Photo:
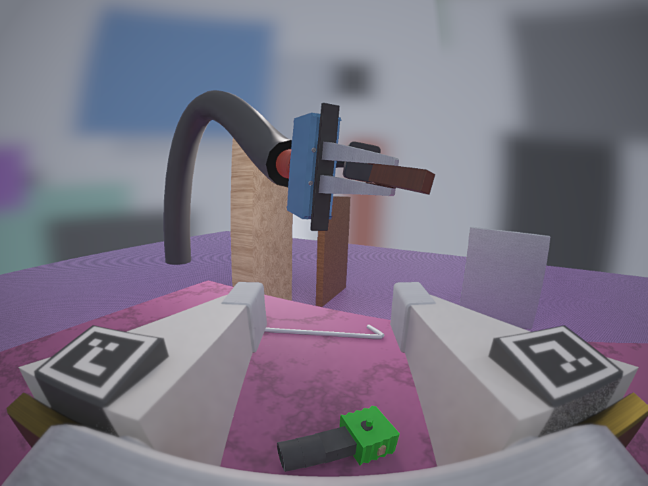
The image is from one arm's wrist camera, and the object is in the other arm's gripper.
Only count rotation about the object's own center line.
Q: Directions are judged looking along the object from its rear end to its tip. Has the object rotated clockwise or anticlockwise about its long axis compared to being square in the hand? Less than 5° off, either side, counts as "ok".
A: anticlockwise
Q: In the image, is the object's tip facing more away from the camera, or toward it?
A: toward
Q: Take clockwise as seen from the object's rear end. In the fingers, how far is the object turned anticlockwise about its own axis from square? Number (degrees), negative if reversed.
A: +12.8
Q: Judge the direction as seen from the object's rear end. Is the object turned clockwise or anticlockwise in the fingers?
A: anticlockwise
